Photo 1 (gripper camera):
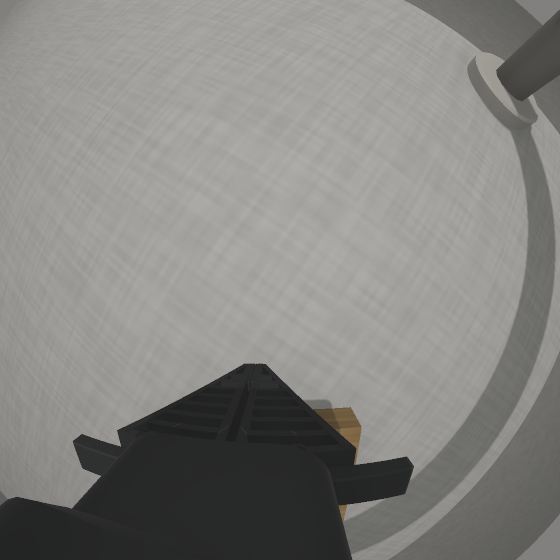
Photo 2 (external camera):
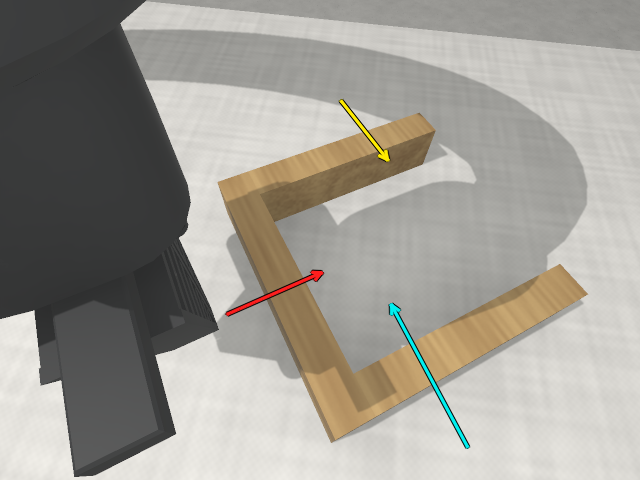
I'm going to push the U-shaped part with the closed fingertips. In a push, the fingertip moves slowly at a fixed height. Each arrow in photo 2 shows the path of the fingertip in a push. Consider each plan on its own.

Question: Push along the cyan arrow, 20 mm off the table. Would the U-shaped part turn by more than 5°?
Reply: No

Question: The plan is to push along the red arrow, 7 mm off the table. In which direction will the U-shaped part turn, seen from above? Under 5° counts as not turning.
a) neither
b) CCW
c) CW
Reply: a
